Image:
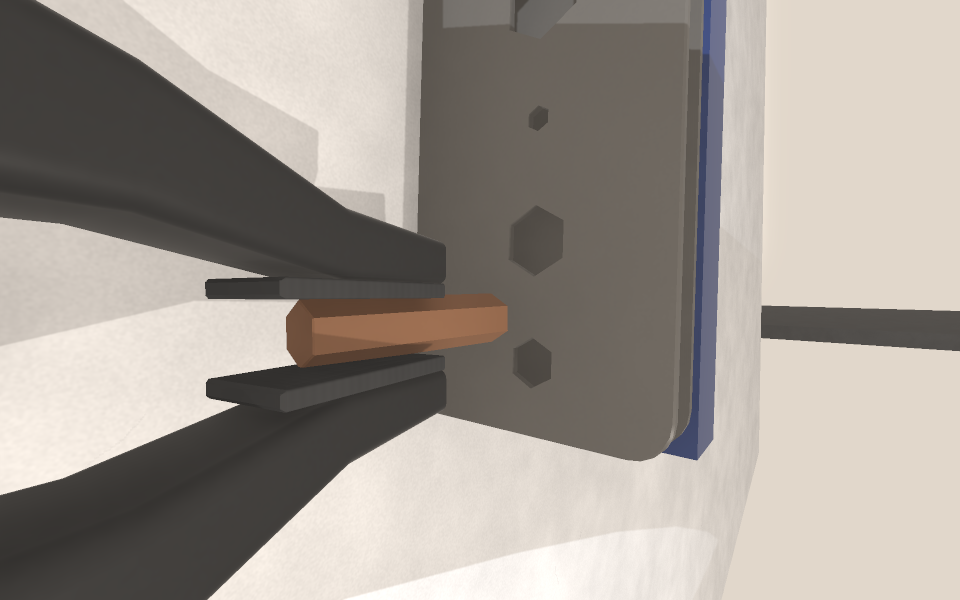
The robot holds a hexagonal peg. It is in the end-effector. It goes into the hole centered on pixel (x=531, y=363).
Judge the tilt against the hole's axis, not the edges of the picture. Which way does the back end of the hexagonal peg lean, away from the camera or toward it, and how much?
Away from the camera, 7 degrees.
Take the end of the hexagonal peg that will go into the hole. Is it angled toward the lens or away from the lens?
Toward the lens
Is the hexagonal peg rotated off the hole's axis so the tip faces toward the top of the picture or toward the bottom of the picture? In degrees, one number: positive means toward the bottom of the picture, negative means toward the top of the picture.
-1
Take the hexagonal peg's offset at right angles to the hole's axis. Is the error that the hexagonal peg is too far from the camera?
Yes
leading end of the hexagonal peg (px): (492, 317)
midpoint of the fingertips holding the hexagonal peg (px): (411, 325)
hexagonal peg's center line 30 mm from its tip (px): (362, 329)
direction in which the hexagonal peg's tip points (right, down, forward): [0.69, -0.03, 0.73]
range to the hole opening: 9.4 cm
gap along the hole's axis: 7 mm
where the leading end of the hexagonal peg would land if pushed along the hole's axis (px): (511, 316)
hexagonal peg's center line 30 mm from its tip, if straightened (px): (375, 321)
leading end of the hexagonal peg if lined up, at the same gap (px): (512, 366)
